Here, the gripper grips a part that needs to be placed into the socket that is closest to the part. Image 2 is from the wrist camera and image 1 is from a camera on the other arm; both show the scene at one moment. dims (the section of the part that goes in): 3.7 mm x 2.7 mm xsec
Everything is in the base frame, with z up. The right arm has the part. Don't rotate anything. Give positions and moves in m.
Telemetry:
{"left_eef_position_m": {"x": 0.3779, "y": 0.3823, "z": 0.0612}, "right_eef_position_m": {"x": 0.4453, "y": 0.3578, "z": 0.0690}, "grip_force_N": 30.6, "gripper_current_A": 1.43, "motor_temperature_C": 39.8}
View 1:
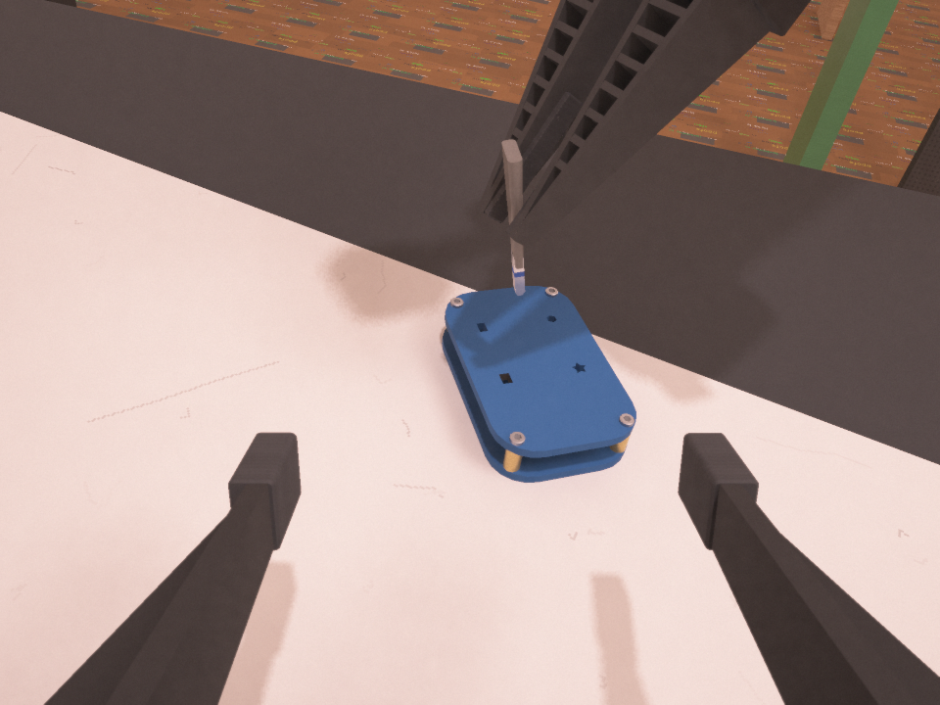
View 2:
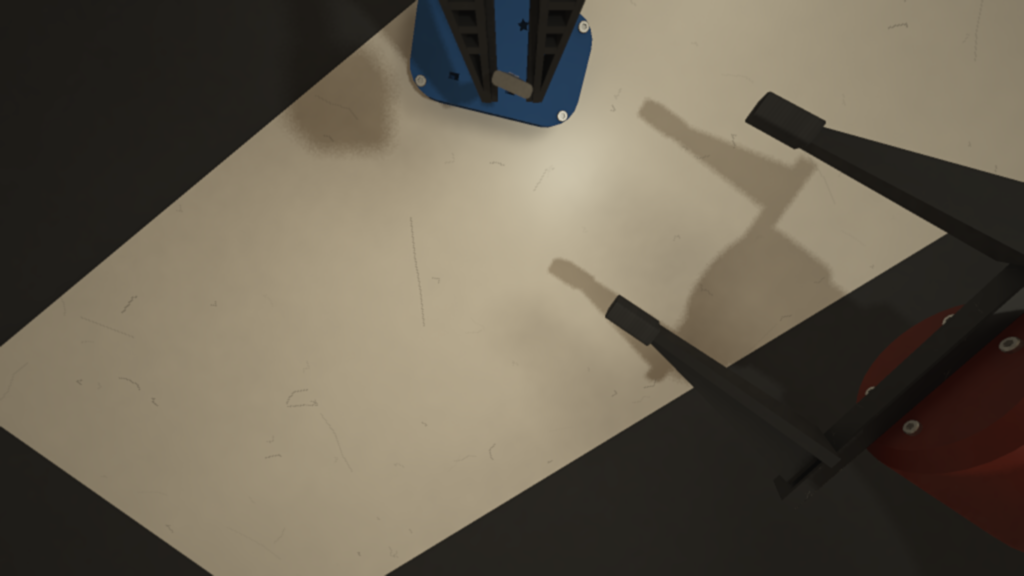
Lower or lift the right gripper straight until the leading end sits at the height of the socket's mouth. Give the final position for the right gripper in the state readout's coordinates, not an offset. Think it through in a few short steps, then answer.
Now at {"x": 0.4453, "y": 0.3578, "z": 0.0690}
Move by {"x": 0.0000, "y": 0.0000, "z": -0.0320}
x: 0.4453 + 0.0000 = 0.4453
y: 0.3578 + 0.0000 = 0.3578
z: 0.0690 - 0.0320 = 0.0370
=> {"x": 0.4453, "y": 0.3578, "z": 0.0370}

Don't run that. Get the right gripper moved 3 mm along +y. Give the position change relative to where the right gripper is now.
{"x": 0.0000, "y": 0.0030, "z": 0.0000}
